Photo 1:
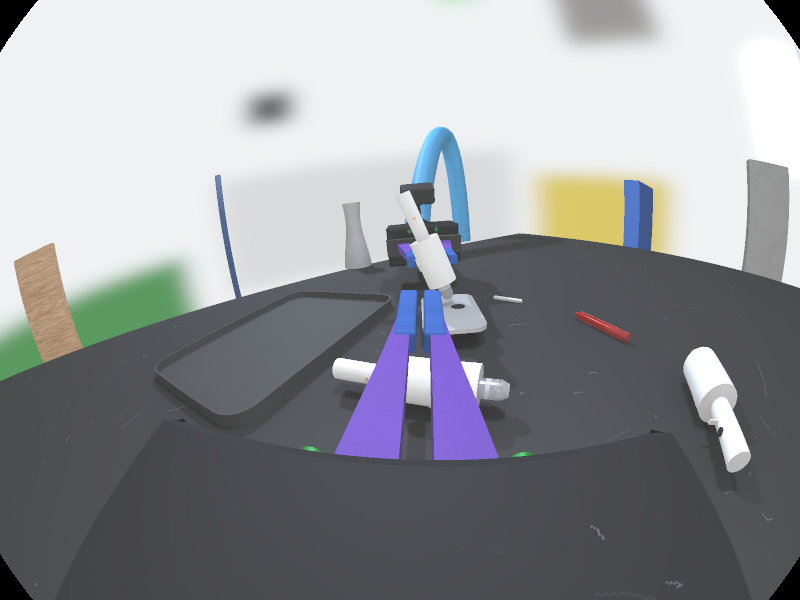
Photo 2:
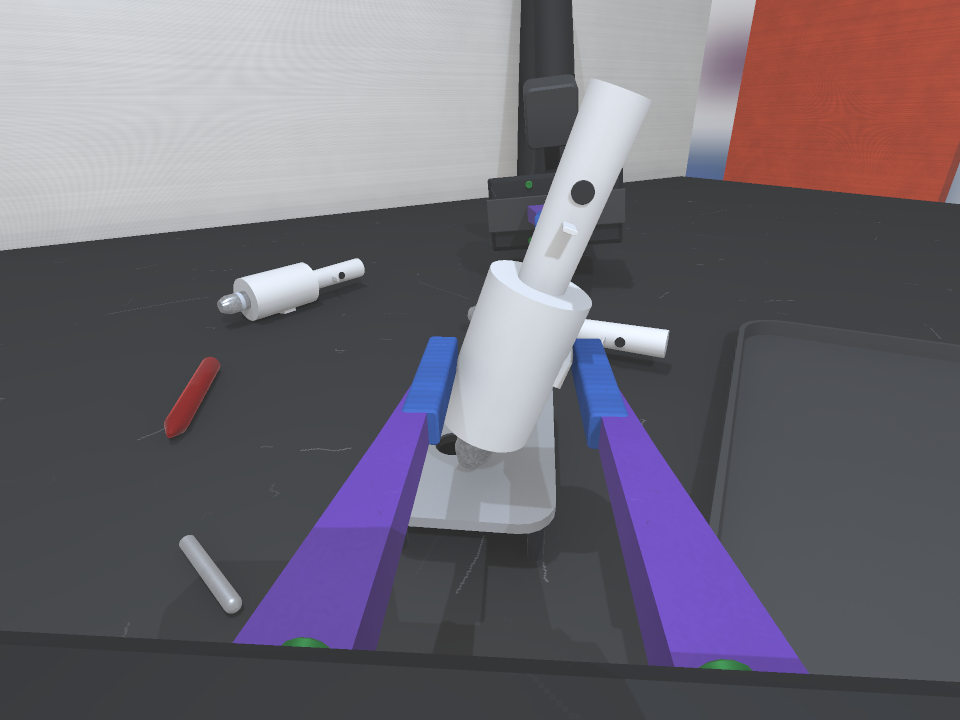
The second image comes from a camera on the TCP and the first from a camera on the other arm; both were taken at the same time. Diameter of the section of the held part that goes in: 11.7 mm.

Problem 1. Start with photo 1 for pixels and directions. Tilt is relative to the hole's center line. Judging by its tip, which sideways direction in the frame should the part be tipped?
Left
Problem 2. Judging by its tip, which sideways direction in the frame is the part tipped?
Right
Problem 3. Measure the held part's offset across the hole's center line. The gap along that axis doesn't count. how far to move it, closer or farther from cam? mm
closer, 14 mm
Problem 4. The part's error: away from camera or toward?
Away from the camera.
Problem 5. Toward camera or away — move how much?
14 mm toward the camera.
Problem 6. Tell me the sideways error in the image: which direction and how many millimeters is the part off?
Left, 8 mm
